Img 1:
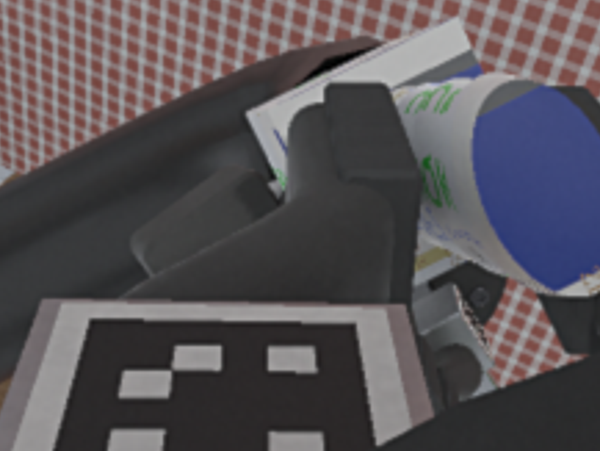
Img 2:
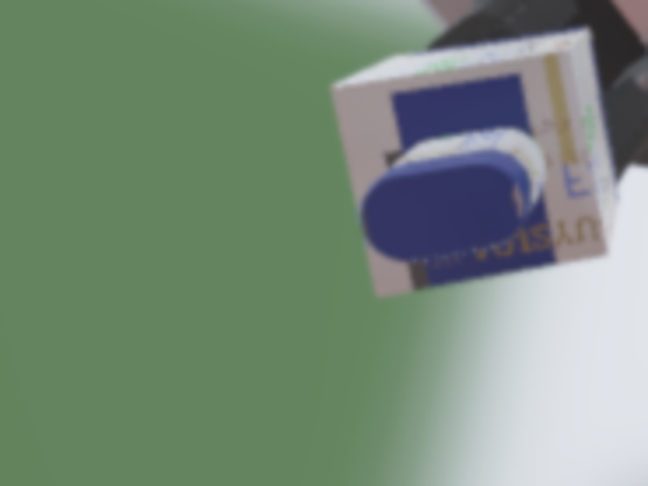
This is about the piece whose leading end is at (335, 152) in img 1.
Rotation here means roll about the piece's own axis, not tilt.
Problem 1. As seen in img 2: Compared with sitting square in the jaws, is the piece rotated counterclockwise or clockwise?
Clockwise

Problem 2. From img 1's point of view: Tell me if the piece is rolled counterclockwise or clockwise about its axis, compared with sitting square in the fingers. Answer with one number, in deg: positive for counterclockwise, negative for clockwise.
27
